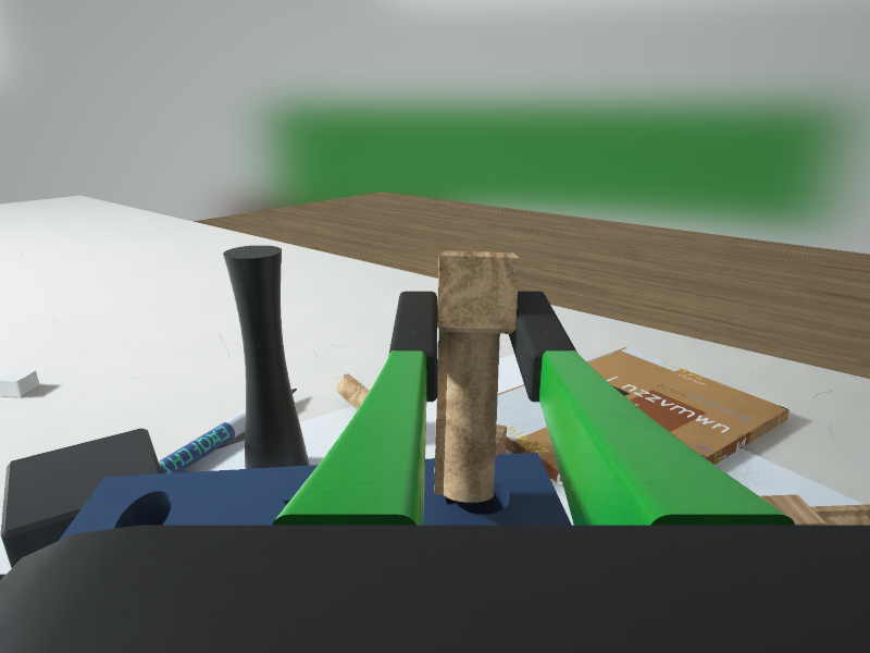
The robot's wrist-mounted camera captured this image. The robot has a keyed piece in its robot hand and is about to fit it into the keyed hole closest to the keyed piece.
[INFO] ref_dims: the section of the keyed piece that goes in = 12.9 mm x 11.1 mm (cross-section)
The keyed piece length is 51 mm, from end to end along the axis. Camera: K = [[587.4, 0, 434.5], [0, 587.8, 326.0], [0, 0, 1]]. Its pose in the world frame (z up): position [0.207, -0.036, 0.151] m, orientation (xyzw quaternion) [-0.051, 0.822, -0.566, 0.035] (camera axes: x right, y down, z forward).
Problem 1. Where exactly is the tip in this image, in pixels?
(468, 492)
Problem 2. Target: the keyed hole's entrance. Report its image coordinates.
(481, 496)
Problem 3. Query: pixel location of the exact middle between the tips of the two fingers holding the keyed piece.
(471, 310)
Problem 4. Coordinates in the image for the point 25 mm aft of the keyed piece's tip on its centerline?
(472, 378)
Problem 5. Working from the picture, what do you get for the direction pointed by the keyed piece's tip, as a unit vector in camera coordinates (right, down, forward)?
[-0.03, 1.00, 0.08]
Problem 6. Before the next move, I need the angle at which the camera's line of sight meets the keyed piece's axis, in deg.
70
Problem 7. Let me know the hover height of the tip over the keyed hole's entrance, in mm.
3.9
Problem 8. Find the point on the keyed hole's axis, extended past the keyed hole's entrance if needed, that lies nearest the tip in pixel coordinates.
(482, 481)
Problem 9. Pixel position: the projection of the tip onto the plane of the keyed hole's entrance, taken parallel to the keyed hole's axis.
(467, 507)
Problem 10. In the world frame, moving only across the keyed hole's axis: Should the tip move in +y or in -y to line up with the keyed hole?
-y
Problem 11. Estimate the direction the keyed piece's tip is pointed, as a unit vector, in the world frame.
[-0.01, 0.28, -0.96]
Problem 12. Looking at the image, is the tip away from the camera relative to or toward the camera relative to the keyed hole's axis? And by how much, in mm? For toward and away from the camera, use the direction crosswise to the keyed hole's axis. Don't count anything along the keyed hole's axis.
4.2 mm toward
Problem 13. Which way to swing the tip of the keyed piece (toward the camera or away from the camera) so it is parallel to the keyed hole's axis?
away
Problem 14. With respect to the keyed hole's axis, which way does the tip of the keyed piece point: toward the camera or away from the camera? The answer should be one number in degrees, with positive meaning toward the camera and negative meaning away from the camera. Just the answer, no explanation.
16
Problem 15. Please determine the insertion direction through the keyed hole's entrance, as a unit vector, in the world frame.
[0.00, 0.00, -1.00]
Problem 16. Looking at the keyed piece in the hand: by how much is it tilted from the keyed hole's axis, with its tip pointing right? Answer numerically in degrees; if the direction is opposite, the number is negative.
0
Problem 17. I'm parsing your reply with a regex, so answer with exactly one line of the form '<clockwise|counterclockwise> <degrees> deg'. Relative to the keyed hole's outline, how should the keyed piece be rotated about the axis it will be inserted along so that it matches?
counterclockwise 6 deg
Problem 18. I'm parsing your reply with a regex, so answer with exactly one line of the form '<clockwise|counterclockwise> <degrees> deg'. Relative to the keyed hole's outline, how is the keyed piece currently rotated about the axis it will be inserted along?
clockwise 6 deg
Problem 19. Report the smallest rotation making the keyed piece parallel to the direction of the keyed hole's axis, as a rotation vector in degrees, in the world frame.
[-16, 0, 0]
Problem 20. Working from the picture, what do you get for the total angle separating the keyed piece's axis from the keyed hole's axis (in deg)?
16
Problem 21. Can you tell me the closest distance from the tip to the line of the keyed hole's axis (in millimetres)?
5.2
